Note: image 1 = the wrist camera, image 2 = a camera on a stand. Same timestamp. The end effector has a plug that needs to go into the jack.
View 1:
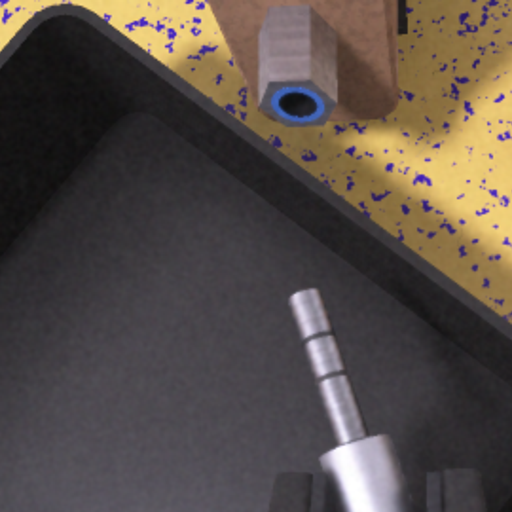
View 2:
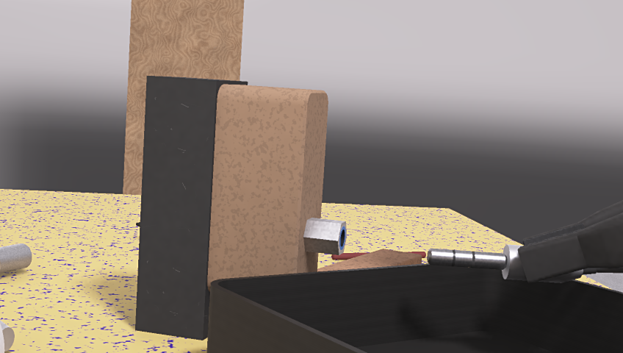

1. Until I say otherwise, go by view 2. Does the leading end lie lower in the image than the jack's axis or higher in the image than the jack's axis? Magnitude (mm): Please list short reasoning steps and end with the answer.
Leading end at (427,256), jack at (342,238)
Gap along the axis ≈ 34.0 mm
Pushed straight in, it lands at (341,246)
Its miss has a component of 8.3 px down in the image
Scale that way ≈ 2.56 px/mm
Offset = 8.3 / 2.56 = 3.2 mm
So: 3.2 mm lower
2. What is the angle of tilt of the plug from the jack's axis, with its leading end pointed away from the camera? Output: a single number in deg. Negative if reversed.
-18
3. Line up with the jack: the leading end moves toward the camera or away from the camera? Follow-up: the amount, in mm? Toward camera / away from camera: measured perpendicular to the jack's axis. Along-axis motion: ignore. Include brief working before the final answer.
View 2: leading end at (427,256), jack at (342,238)
View 1: leading end at (302,292), jack at (298,105)
Let g be the gap along the axis, d the offset away from view 2's camera, and s the offset downward in view 2
s ≈ 3.3 mm
In view 2 it looks 33.1 mm out along the axis: 0.97 g + 0.24 d = 33.1
In view 1 it looks 0.7 mm across the axis (right is positive): 1.0 d + 0.05 s = 0.7
Solving: g = 34.0 mm, d = 0.5 mm
So: 0.5 mm toward
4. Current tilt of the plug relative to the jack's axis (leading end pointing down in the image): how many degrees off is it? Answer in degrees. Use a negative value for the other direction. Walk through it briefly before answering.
Leading end at (427,256)
30 mm back along its center line: (505,261)
If it were straight, that would be at (507,265)
The difference has a component of 3.4 px up in the image
At about 2.66 px/mm, that's 3.4 / 2.66 = 1.3 mm
Its back end leans asin(1.3 / 30) = 2° that way, so its leading end points down in the image
So: +2
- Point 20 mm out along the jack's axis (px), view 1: (298,210)
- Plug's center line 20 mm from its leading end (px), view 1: (337,394)
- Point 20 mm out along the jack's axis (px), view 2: (392,243)
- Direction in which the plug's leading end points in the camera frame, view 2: [-1.00, -0.07, -0.03]
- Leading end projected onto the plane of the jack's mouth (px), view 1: (301,116)
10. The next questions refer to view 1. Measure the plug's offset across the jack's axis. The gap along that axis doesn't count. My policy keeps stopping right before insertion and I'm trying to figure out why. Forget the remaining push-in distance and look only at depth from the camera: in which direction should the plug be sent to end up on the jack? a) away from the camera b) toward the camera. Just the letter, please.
b
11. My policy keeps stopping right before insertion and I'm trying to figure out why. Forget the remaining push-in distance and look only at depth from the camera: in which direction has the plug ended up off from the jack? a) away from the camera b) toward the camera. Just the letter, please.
a
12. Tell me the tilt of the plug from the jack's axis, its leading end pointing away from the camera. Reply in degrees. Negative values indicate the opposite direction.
+3
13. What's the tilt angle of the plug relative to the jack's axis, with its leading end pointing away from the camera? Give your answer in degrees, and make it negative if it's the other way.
+3
